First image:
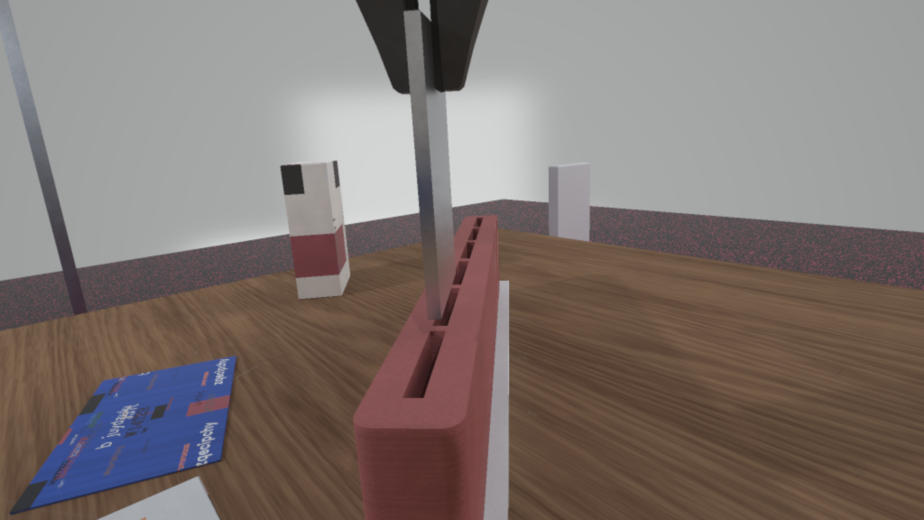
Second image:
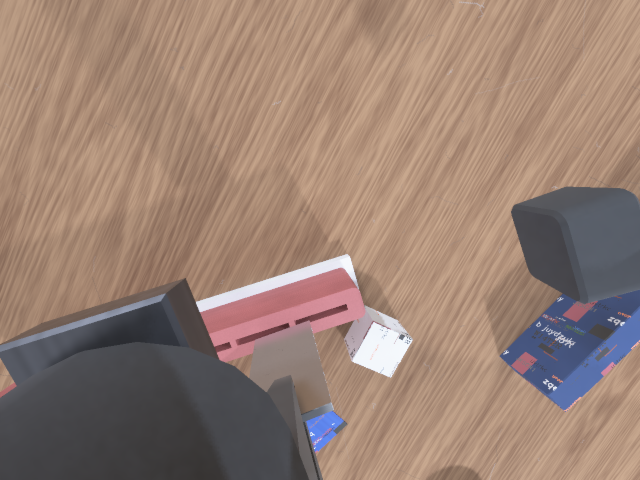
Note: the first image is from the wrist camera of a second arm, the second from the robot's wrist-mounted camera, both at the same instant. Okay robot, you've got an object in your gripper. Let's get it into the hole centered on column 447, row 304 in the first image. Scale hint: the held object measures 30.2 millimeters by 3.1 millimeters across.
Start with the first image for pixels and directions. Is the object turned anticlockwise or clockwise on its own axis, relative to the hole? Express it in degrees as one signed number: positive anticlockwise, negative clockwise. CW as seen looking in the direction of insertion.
0
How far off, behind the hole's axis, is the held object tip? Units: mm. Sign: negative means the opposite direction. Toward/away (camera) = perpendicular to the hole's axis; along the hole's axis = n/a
-12.5
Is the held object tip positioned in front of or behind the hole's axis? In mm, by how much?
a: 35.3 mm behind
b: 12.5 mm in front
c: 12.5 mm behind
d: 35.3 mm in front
b
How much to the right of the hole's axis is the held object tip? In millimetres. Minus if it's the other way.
-1.0
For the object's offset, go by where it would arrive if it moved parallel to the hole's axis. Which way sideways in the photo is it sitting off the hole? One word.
left
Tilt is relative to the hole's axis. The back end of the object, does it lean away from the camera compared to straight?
No
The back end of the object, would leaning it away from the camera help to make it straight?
Yes
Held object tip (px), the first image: [443, 294]
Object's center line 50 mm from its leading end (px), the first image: [429, 81]
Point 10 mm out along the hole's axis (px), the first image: [445, 270]
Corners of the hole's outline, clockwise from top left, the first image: [447, 288], [460, 287], [447, 325], [432, 325]
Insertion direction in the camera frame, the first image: [0.05, 0.97, 0.24]
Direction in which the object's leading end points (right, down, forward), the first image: [0.05, 0.95, 0.31]
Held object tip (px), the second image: [283, 332]
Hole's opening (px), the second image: [263, 334]
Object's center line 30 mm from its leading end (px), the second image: [284, 365]
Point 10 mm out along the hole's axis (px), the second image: [260, 343]
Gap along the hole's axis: 7.2 mm
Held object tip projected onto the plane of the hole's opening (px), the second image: [283, 325]
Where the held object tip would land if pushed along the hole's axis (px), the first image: [445, 321]
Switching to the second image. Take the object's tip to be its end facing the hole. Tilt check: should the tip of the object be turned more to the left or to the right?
right
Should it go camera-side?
No.
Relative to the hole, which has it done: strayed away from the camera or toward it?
toward
